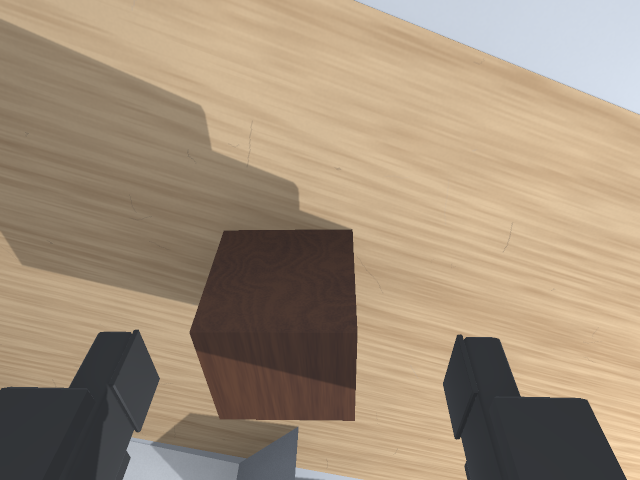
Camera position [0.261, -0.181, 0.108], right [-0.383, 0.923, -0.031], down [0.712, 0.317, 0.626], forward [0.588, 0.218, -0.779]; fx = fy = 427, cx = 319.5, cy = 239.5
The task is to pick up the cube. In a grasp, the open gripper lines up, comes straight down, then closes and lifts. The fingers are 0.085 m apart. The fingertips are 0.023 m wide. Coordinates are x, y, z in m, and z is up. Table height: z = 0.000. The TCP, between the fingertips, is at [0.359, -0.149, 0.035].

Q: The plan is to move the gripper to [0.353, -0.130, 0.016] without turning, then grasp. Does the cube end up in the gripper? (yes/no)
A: no

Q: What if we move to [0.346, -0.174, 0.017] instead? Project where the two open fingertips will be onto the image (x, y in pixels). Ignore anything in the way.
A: [92, 258] and [388, 261]

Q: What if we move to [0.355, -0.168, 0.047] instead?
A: [63, 369] and [403, 375]
